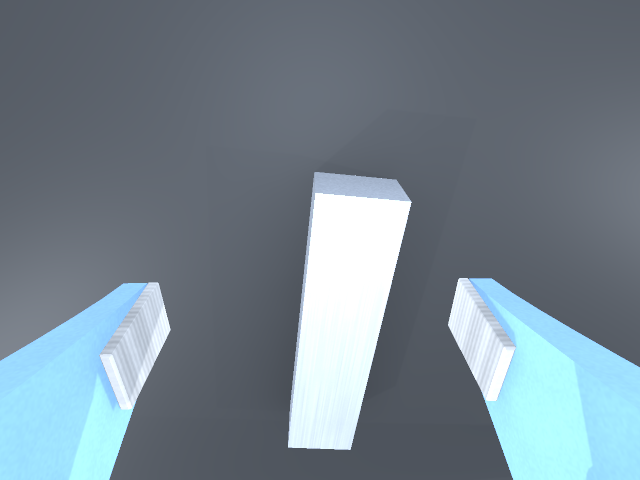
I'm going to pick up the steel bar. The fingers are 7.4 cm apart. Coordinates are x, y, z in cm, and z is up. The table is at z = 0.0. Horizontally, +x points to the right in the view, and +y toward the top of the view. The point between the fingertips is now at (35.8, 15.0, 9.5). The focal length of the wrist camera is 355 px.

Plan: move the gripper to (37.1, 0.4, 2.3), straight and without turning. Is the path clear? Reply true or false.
true
